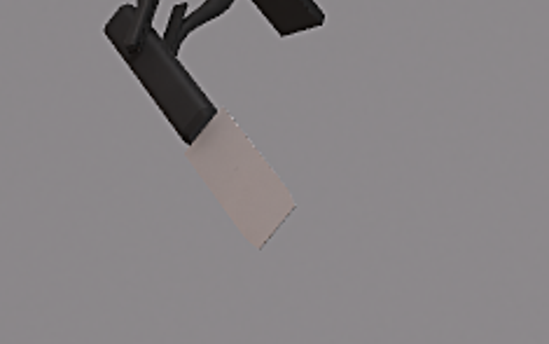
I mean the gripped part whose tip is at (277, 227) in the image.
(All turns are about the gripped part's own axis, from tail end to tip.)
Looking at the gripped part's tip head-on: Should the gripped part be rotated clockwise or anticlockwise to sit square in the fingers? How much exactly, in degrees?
Clockwise, 12°
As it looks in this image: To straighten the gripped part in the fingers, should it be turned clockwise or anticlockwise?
Clockwise
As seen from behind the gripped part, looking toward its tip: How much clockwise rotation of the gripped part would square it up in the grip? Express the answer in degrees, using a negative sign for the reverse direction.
-12
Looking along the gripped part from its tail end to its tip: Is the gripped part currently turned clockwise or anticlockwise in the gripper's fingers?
Clockwise
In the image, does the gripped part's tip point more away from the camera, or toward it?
Toward
